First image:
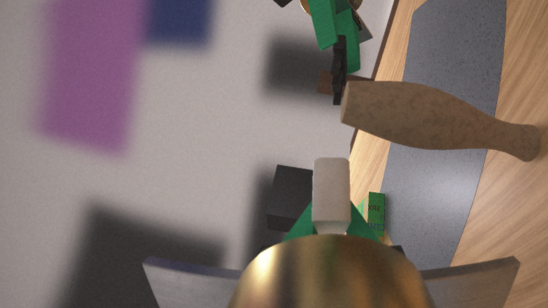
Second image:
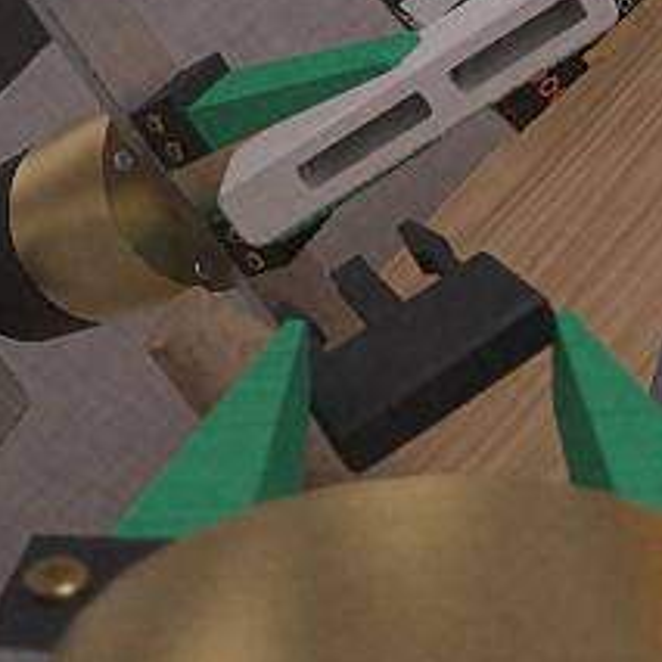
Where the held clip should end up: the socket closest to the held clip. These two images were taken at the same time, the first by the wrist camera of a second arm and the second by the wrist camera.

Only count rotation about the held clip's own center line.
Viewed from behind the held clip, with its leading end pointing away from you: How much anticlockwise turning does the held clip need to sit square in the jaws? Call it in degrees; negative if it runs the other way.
-27

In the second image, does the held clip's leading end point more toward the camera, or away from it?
away
